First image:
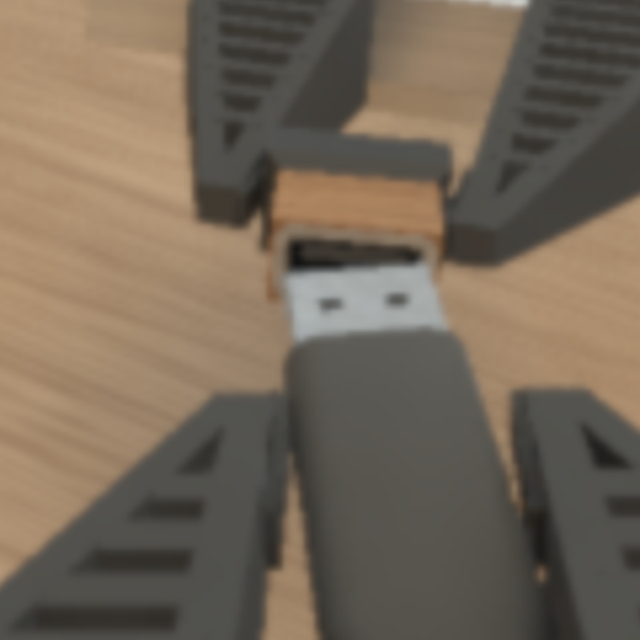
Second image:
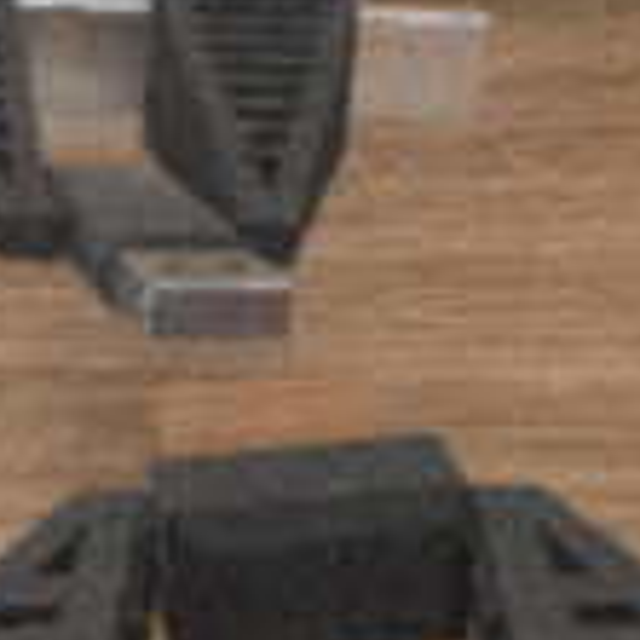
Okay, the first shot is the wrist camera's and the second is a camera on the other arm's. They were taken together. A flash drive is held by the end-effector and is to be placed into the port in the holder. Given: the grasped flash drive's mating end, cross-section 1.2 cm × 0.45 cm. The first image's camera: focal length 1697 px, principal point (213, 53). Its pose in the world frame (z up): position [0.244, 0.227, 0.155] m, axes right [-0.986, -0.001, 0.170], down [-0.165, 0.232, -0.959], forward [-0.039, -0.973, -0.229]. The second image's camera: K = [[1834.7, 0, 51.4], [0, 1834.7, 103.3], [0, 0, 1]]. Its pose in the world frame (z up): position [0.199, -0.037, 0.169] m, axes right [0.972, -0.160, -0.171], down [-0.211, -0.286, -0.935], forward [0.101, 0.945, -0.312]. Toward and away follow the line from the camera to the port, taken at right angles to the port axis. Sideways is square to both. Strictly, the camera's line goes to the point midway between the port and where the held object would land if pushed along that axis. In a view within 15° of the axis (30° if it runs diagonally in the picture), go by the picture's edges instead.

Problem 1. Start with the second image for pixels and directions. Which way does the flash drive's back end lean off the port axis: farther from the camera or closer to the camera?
farther
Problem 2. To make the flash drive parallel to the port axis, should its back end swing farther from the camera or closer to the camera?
closer
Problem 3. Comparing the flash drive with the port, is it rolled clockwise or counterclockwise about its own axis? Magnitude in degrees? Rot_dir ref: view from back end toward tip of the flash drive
7° counterclockwise
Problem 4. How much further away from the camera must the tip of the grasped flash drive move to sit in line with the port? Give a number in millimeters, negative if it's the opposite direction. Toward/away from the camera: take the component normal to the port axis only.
3.5
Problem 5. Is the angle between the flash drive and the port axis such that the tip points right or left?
right
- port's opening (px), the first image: (353, 267)
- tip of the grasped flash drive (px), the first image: (356, 292)
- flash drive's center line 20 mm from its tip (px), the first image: (388, 428)
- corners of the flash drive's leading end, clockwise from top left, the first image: (283, 273), (428, 262), (429, 310), (286, 320)
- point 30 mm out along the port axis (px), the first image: (350, 424)
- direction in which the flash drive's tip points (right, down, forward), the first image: [-0.03, -0.36, 0.93]
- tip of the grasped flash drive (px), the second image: (220, 312)
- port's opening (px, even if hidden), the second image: (255, 427)
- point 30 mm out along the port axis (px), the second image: (194, 285)
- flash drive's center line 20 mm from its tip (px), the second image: (158, 254)
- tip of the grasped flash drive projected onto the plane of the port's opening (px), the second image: (251, 381)
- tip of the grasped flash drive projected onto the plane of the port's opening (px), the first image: (358, 230)
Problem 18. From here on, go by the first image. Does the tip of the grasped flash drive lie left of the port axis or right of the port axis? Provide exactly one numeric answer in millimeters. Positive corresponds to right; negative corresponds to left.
0.3
